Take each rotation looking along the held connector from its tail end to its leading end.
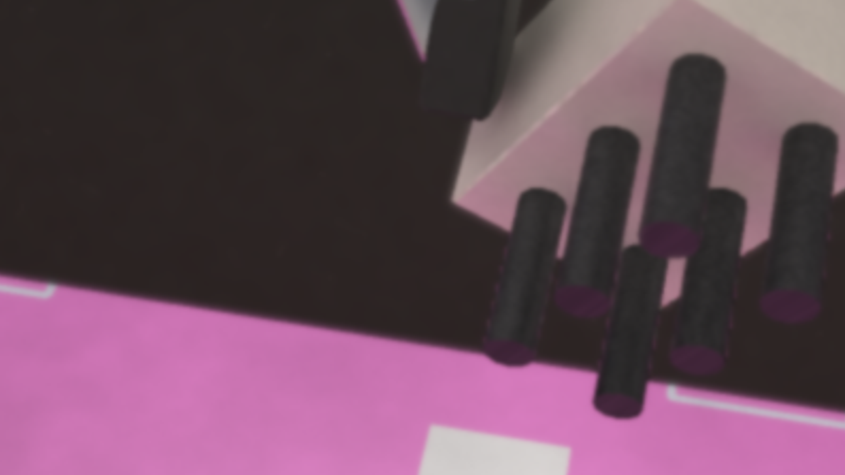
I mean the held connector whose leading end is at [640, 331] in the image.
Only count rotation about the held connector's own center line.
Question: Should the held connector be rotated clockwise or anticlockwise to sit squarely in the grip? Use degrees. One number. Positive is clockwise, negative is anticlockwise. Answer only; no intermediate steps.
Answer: 28.4
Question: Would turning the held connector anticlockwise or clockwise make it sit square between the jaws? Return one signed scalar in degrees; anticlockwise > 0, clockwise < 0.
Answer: -28.4
